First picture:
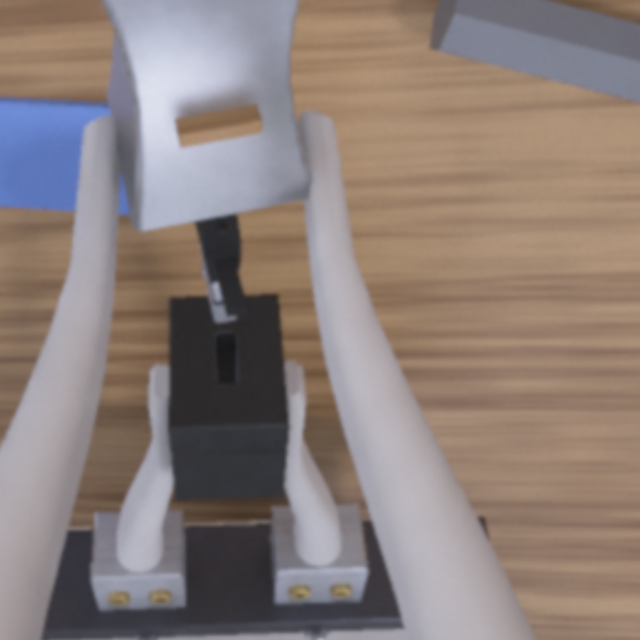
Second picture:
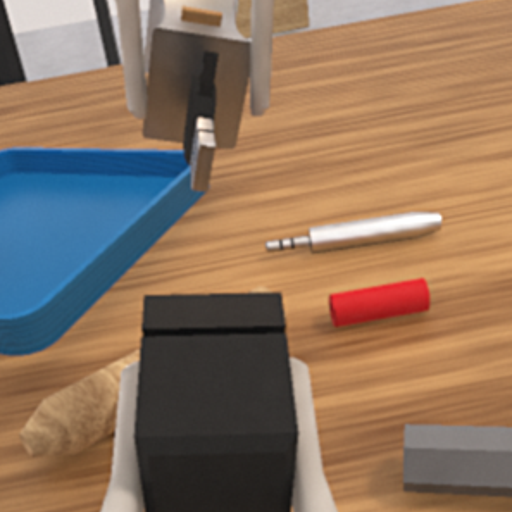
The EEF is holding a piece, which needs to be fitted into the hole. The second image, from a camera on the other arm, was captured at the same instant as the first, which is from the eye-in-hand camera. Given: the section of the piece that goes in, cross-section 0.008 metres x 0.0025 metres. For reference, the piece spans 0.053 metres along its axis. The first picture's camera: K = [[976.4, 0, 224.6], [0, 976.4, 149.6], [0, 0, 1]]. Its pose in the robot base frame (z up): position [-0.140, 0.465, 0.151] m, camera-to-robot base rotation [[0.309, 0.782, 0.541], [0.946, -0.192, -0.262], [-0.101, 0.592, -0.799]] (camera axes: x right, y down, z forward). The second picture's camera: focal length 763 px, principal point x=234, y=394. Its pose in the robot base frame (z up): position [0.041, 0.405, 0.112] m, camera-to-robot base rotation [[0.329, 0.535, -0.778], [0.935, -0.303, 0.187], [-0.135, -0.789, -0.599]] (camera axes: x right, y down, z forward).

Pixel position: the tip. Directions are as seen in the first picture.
x=219, y=294

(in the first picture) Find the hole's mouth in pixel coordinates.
x=226, y=357

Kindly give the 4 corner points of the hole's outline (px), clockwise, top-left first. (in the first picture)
x=215, y=332, x=235, y=332, x=237, y=382, x=217, y=383

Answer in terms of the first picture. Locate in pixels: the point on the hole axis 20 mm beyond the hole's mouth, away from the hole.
x=225, y=274

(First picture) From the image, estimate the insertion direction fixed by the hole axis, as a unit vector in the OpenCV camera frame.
[0.01, 0.69, 0.73]

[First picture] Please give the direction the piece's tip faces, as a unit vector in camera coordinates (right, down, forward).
[0.05, 0.69, 0.72]

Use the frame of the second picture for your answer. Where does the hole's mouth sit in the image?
x=214, y=356

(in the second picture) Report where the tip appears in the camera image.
x=203, y=168

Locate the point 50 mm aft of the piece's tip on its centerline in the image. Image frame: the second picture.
x=191, y=34

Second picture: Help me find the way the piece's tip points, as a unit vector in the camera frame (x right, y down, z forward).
[0.08, 0.72, -0.69]

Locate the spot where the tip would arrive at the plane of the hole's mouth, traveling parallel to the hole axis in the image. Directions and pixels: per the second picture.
x=205, y=298

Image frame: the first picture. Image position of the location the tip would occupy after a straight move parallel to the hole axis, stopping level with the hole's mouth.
x=222, y=420

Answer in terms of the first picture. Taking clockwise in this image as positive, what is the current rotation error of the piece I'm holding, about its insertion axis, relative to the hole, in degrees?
-10°

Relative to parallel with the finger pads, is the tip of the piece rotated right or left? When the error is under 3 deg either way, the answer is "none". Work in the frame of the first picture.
none

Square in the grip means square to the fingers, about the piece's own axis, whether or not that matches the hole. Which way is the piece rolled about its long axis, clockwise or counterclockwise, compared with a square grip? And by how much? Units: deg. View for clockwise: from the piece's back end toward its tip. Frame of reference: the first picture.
counterclockwise, 10 deg

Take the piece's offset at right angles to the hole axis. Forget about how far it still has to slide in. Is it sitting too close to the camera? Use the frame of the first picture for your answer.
Yes

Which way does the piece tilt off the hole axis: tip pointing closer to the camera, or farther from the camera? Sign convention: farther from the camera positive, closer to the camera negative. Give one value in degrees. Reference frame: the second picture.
-1
